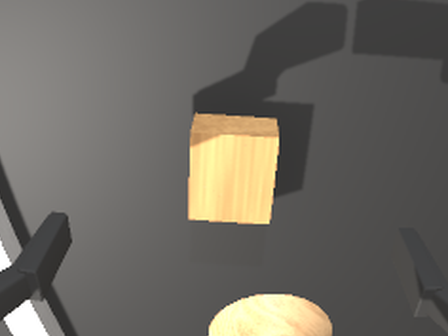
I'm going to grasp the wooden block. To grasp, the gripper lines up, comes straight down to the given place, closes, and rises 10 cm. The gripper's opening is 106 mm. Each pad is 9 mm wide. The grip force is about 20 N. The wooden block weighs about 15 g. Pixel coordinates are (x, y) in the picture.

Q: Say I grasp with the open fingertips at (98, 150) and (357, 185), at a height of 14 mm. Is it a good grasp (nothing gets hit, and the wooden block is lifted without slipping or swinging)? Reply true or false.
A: true
